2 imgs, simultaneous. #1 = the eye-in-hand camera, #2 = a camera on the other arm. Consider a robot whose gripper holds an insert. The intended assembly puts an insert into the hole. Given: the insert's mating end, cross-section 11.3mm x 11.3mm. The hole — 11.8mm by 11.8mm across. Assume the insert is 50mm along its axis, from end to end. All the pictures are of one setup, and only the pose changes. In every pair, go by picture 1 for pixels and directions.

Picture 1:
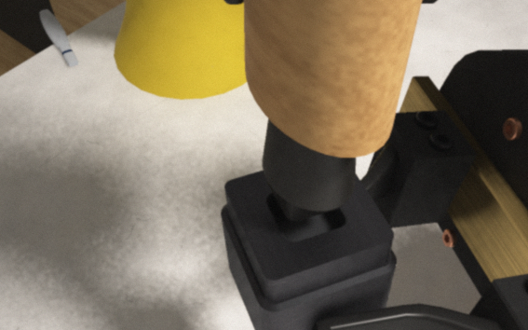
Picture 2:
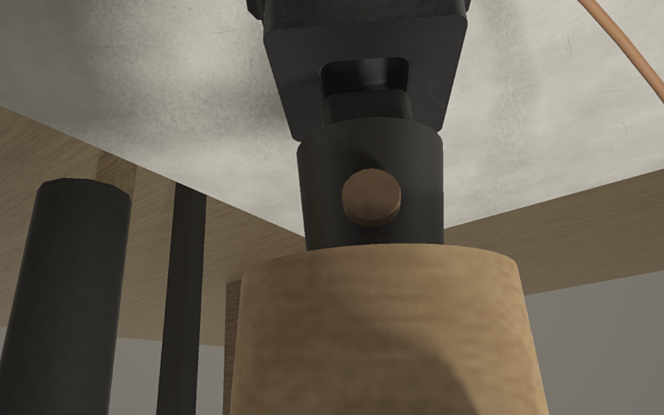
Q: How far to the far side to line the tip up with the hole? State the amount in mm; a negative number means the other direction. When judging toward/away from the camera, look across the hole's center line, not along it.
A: 0
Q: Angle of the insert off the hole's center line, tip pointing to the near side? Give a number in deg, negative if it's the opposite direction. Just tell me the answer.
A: 2

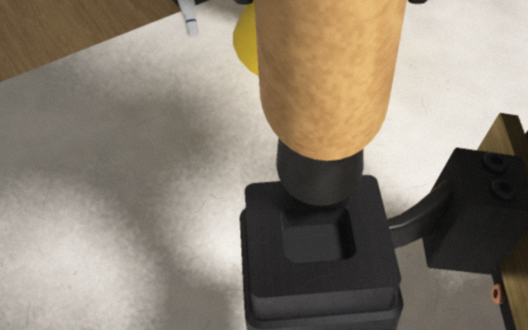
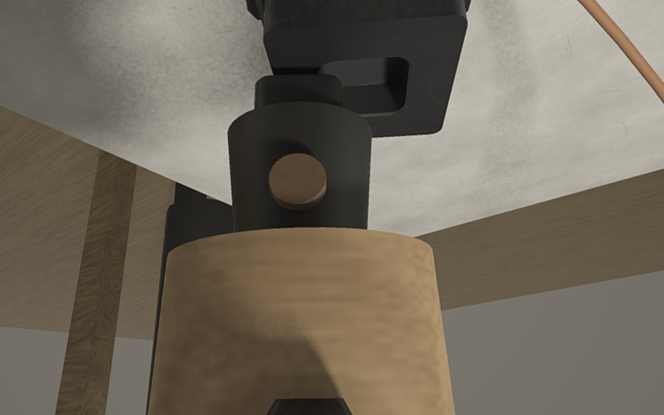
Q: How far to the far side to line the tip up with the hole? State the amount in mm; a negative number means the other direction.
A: -9
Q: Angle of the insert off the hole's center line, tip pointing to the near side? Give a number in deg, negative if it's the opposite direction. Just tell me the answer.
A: -1

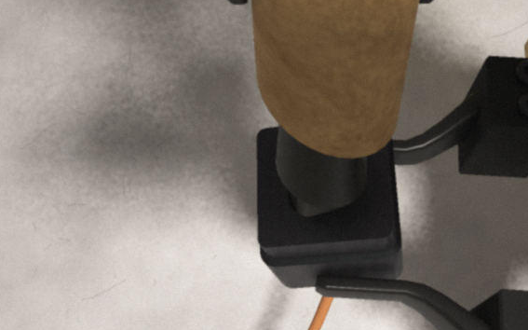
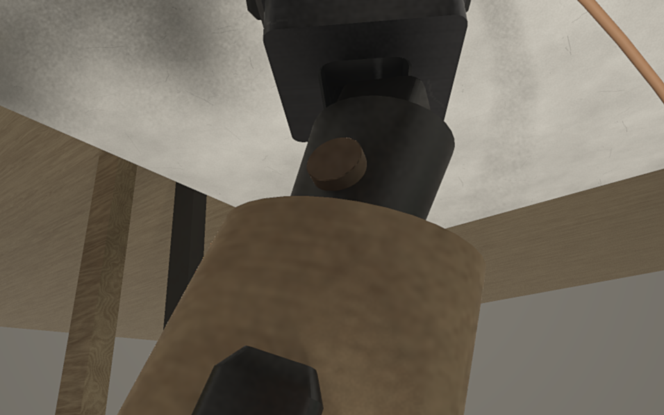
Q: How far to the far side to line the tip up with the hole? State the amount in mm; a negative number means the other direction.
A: 3
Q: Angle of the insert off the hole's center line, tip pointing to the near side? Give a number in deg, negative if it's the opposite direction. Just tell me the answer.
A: 15

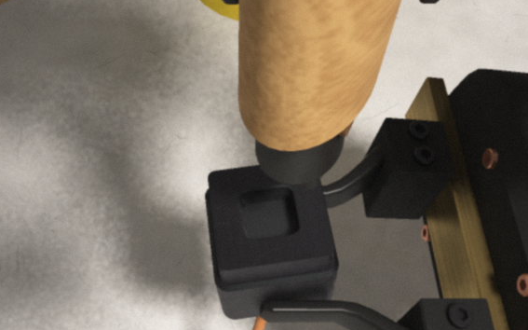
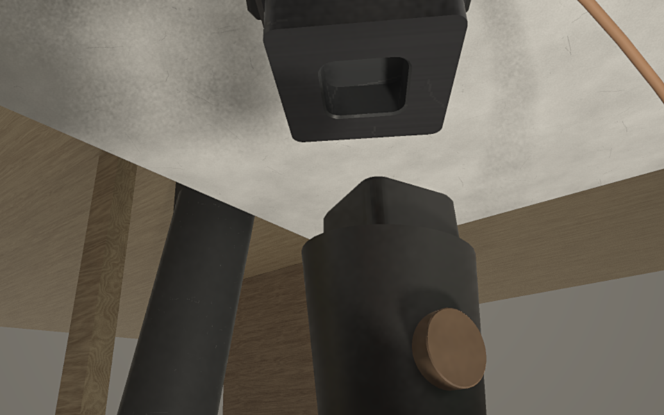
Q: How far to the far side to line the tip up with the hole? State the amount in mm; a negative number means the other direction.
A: 1
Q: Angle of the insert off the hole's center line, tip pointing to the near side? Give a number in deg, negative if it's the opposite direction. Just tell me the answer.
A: 0

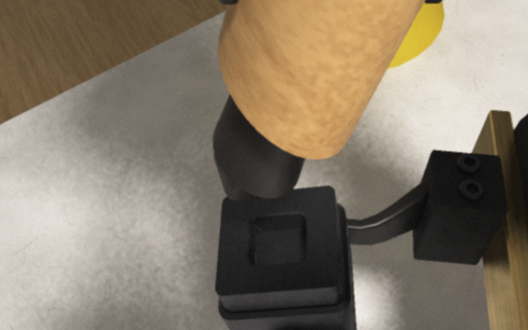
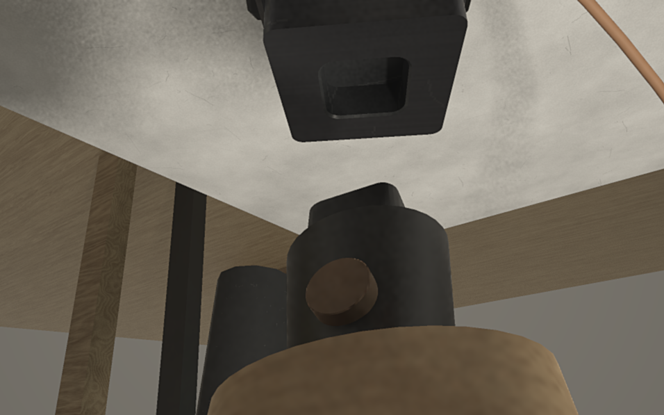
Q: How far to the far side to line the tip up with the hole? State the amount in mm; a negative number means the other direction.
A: -1
